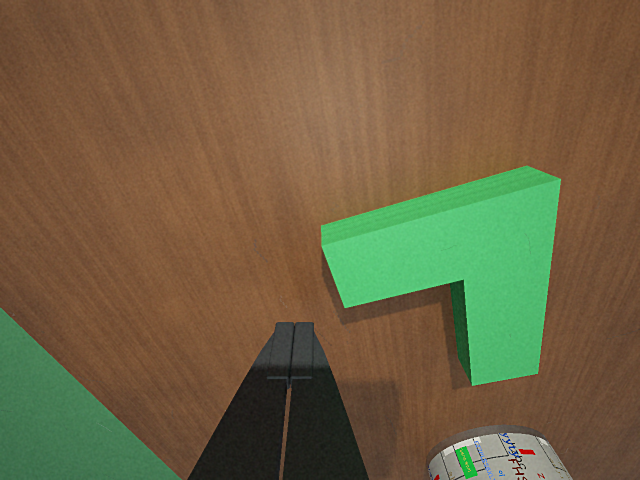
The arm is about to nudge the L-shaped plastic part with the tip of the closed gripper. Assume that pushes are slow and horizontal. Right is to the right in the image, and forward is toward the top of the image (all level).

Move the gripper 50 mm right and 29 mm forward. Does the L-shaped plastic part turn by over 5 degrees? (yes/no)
yes

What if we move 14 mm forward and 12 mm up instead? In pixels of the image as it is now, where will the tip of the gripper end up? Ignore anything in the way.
(291, 326)

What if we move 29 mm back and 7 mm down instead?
(298, 357)
